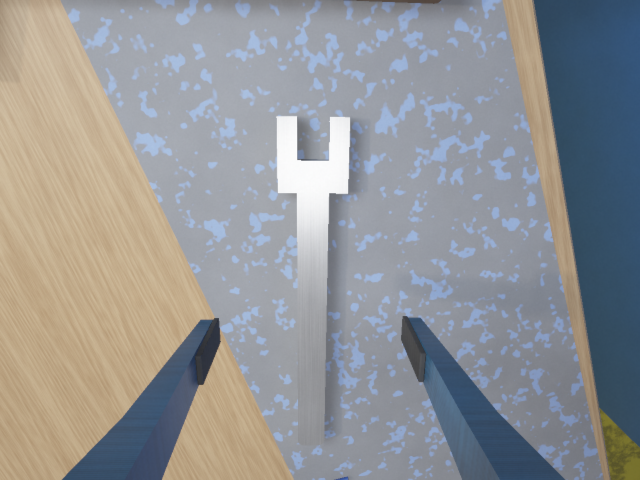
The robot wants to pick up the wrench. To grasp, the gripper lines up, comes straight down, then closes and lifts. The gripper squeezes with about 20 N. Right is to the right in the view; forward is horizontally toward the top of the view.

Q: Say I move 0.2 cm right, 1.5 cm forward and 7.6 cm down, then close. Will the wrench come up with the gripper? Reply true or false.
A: true

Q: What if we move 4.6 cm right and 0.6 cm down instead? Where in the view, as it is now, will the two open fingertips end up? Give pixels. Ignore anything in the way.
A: [328, 322] and [502, 320]

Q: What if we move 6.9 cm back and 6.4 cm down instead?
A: [249, 379] and [373, 377]
